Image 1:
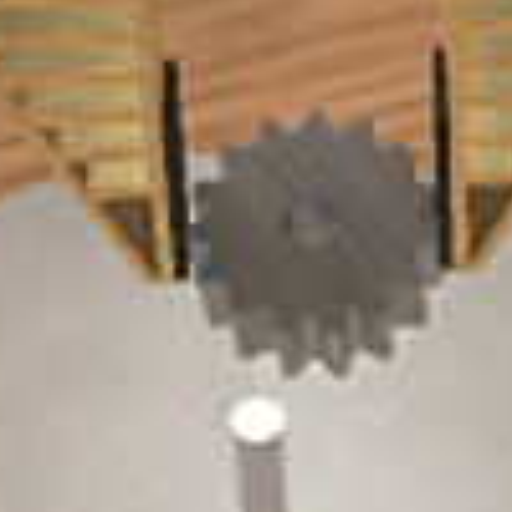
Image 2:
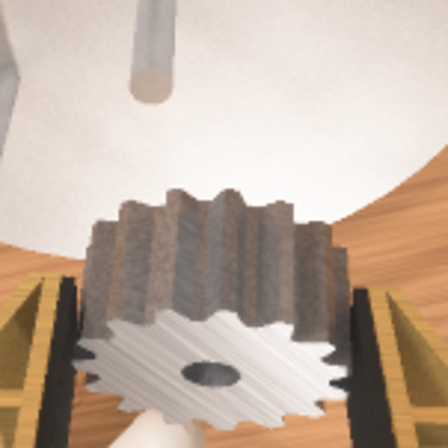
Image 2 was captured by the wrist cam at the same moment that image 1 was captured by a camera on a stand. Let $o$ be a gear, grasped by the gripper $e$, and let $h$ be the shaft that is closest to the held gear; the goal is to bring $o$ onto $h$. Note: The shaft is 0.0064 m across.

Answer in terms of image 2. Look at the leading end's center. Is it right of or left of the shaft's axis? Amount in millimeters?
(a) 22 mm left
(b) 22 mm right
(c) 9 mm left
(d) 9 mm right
d

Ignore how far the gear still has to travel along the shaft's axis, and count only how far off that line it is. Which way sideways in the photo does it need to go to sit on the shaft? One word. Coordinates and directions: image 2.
left

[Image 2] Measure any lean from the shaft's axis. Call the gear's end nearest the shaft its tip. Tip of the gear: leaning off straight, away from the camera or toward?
Toward
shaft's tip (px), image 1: (257, 419)
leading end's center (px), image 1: (319, 267)
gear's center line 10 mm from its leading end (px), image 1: (313, 233)
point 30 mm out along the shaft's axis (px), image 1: (247, 270)
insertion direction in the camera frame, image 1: [-0.02, 0.67, 0.74]
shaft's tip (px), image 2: (151, 87)
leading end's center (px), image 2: (216, 256)
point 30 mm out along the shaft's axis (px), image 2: (140, 247)
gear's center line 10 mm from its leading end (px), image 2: (212, 341)
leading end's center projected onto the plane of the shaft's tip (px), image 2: (214, 92)
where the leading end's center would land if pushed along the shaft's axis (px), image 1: (327, 420)

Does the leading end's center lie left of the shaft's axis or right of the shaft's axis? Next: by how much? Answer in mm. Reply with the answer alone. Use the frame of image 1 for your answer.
9 mm right

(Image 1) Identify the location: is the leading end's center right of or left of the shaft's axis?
right
